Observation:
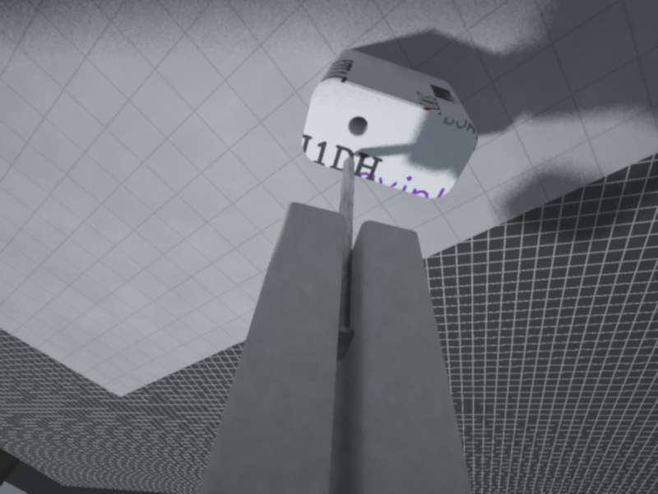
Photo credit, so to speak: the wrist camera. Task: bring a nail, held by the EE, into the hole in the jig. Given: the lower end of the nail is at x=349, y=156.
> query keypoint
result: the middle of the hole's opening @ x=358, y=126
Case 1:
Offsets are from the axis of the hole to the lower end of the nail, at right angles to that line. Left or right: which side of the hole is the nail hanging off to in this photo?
left

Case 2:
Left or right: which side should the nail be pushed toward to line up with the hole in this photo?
right

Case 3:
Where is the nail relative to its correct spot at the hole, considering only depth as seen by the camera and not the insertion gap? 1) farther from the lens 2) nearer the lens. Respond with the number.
1

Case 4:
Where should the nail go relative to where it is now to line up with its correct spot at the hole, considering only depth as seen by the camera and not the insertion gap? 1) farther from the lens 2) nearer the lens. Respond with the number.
2

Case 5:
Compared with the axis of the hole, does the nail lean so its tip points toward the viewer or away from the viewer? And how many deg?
0.6° toward

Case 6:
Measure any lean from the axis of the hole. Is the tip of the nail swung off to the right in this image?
No.

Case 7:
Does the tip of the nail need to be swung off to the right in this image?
Yes.

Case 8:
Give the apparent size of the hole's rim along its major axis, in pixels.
19

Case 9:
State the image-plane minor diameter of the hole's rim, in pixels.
19

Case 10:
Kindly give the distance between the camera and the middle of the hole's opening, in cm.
12.3 cm

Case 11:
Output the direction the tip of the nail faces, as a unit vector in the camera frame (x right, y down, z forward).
[0.07, -0.62, 0.78]

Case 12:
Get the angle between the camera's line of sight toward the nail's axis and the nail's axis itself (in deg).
24.2

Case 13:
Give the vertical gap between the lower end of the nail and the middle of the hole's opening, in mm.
1

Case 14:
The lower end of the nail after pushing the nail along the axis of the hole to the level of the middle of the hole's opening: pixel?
x=349, y=154

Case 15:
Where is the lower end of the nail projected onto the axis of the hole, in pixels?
x=358, y=128

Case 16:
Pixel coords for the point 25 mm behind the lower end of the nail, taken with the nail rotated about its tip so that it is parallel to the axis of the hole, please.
x=342, y=191
